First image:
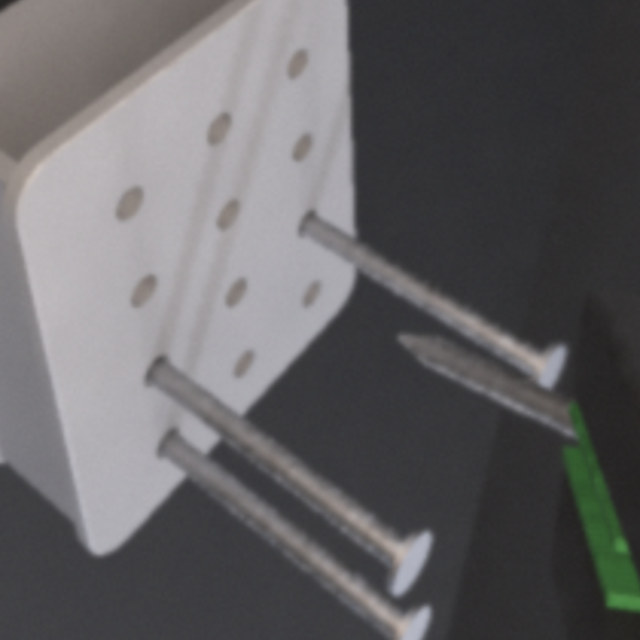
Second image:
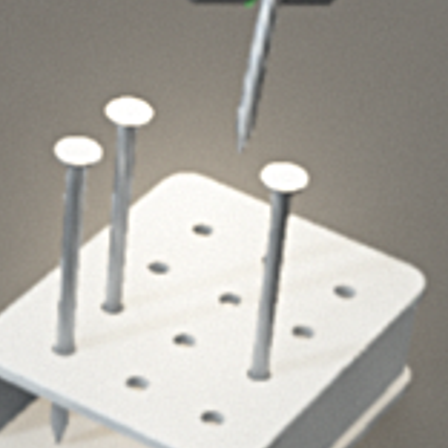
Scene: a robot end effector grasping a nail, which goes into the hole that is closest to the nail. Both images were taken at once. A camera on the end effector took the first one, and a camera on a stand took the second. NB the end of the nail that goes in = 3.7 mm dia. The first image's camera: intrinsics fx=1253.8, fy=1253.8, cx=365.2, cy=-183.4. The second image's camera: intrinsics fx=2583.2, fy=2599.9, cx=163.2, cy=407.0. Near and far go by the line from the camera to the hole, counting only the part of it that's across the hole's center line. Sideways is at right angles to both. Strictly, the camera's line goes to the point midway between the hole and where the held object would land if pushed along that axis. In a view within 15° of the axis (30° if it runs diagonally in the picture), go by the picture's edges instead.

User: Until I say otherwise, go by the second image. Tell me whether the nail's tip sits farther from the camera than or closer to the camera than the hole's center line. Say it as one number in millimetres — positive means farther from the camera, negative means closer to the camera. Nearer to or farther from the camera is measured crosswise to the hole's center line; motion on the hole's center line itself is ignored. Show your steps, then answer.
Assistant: The second image: tip at (239, 153), hole at (230, 299)
The first image: tip at (399, 335), hole at (228, 214)
Let g be the gap along the axis, d the offset away from the second image's camera, and s the offset to the right in the second image
s ≈ -1.6 mm
In the second image it looks 28.6 mm out along the axis: 0.81 g + 0.59 d = 28.6
In the first image it looks 27.8 mm out along the axis: 0.86 g - 0.5 d + 0.04 s = 27.8
Solving: g = 33.7 mm, d = 2.2 mm
Answer: 2.2

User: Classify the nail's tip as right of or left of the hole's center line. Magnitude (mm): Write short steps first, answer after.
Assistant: Tip at (239, 153), hole at (230, 299)
Gap along the axis ≈ 33.7 mm
Pushed straight in, it lands at (223, 291)
Its miss has a component of 7.6 px left
Scale that way ≈ 4.89 px/mm
Offset = 7.6 / 4.89 = 1.6 mm
Answer: 1.6 mm left

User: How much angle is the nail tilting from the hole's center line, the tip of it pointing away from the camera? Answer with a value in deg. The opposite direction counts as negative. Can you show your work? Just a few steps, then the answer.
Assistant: Tip at (239, 153)
20 mm back along its center line: (259, 56)
If it were straight, that would be at (249, 65)
The difference has a component of 13.1 px farther from the camera
At about 2.72 px/mm, that's 13.1 / 2.72 = 4.8 mm
Its back end leans asin(4.8 / 20) = 14° that way, so its tip points closer to the camera
Answer: -14

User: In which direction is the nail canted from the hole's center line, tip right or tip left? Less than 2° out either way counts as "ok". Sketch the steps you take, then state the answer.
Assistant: Tip at (239, 153)
20 mm back along its center line: (259, 56)
If it were straight, that would be at (249, 65)
The difference has a component of 8.7 px right
At about 5.2 px/mm, that's 8.7 / 5.2 = 1.7 mm
Its back end leans asin(1.7 / 20) = 5° that way, so its tip points left
Answer: left
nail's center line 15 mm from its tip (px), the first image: (489, 378)
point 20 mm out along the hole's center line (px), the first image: (332, 280)
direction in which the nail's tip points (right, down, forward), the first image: [-0.74, -0.08, 0.67]
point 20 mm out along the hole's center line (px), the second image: (239, 218)
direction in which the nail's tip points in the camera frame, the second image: [-0.18, 0.89, 0.42]
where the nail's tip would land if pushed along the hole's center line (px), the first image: (216, 218)

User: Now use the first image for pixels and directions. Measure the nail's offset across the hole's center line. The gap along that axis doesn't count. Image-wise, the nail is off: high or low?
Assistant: Low

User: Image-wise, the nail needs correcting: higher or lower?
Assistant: Higher
